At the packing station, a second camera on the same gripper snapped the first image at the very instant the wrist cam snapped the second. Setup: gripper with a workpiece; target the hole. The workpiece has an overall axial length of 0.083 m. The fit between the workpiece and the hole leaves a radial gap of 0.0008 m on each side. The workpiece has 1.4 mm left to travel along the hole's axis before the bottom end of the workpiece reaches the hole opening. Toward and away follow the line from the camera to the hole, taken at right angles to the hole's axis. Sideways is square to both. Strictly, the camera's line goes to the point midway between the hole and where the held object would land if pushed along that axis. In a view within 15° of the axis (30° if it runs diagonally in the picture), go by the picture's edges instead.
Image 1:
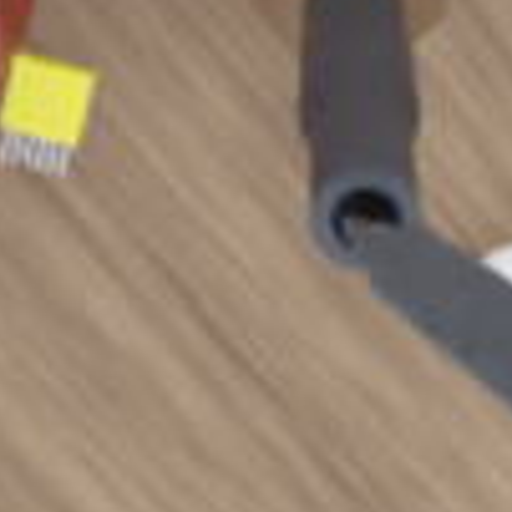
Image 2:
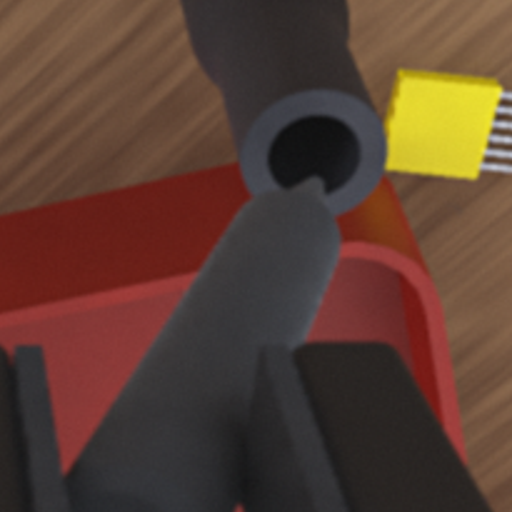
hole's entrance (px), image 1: (366, 220)
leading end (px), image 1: (348, 223)
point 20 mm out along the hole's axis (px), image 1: (372, 305)
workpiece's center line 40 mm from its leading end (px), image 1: (476, 316)
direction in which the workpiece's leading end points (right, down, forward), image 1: [-0.34, -0.26, 0.91]
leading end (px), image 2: (315, 183)
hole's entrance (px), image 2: (314, 156)
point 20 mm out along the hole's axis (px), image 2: (350, 263)
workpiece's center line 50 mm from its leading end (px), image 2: (227, 351)
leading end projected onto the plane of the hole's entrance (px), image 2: (313, 177)
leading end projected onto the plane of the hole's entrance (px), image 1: (348, 218)
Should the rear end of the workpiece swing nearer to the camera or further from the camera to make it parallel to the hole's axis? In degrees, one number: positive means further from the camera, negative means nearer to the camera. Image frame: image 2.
+18
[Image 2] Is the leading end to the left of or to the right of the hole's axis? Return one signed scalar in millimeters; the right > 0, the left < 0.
-0.6
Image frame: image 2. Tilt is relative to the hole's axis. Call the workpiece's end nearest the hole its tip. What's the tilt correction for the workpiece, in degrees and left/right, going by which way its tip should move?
10° left
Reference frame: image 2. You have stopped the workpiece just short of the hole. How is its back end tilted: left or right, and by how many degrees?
Left, 10°
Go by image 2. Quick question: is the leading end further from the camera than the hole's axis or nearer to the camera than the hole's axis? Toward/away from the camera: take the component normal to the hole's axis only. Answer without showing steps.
further
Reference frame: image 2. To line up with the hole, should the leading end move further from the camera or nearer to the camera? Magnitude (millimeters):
nearer, 1.9 mm
